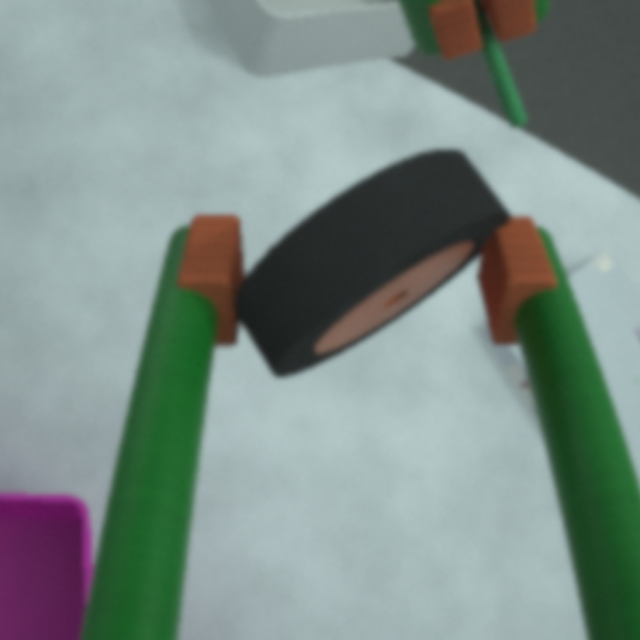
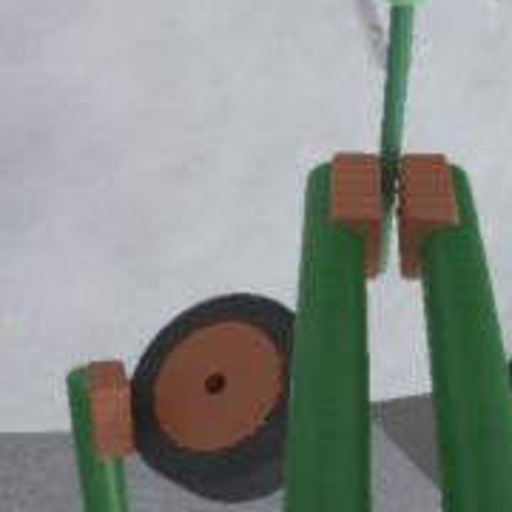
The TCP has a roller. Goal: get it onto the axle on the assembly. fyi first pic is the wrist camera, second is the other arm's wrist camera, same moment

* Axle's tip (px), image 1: x=519, y=125
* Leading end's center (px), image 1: x=351, y=235
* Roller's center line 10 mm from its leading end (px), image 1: x=387, y=288
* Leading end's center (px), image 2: x=215, y=383
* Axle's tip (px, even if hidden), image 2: x=378, y=270
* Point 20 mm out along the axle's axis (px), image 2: x=372, y=329
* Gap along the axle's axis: 16.6 mm
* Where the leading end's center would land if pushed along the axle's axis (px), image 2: x=204, y=337
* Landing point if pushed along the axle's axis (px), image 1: x=328, y=142
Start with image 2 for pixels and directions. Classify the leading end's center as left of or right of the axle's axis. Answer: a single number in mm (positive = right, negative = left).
-33.0
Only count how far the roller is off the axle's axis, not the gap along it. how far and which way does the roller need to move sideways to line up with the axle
33.0 mm right
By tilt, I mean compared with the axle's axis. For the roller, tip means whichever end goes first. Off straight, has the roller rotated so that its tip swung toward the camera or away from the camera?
Toward the camera
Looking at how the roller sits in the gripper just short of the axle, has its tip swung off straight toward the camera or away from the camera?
Its tip has swung 4.8° toward the camera.
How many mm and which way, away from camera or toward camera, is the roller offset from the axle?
14.3 mm toward the camera.
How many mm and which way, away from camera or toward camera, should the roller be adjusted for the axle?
14.3 mm away from the camera.
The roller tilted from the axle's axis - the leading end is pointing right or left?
Left
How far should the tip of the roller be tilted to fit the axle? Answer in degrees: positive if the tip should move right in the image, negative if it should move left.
+20.0°
